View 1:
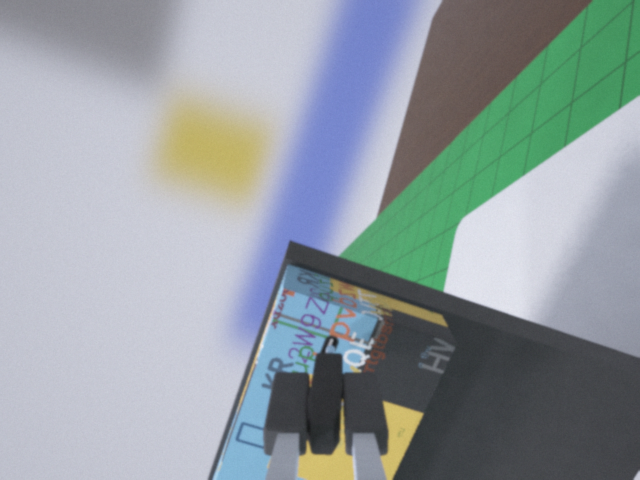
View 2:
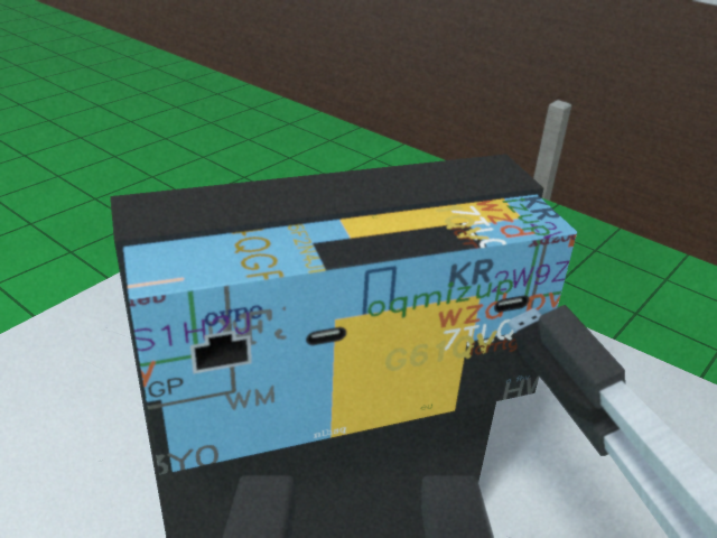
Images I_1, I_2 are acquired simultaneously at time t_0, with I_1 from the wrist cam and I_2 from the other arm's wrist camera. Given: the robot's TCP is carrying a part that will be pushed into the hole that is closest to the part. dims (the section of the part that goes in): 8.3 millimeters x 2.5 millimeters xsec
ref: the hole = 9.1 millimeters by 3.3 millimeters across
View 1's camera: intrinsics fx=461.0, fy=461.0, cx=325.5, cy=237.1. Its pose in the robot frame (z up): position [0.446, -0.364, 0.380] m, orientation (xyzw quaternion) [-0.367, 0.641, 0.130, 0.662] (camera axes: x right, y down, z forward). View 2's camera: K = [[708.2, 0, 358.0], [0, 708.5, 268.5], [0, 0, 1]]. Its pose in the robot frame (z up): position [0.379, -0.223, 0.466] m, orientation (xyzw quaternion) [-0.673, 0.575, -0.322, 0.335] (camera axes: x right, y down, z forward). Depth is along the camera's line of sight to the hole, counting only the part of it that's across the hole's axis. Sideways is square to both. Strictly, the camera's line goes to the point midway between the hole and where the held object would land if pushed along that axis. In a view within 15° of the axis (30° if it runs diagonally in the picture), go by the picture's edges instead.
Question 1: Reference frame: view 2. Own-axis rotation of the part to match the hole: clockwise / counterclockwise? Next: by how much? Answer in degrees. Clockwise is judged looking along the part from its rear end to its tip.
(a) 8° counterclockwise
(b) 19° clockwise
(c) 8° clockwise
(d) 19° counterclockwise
b
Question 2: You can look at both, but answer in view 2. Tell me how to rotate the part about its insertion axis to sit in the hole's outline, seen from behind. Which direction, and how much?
Clockwise, 19 degrees
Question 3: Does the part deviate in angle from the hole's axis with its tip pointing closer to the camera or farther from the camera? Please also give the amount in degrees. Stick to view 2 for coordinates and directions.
3° farther
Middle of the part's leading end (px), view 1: [330, 357]
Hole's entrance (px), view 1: [328, 349]
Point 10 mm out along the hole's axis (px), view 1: [328, 367]
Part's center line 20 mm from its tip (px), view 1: [326, 397]
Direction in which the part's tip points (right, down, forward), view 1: [0.06, -0.25, 0.97]
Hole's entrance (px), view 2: [511, 303]
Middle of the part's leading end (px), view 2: [522, 316]
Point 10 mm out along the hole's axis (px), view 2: [531, 327]
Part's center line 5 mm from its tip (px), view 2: [532, 327]
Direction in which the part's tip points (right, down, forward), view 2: [-0.32, -0.50, 0.81]
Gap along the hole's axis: 5.0 mm
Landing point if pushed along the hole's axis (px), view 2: [512, 305]
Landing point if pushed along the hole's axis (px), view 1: [330, 349]
